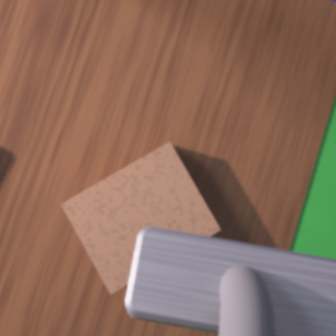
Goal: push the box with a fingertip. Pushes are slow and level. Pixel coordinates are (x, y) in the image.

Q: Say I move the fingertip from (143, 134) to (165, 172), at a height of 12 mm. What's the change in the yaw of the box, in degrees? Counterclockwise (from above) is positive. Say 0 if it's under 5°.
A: -20
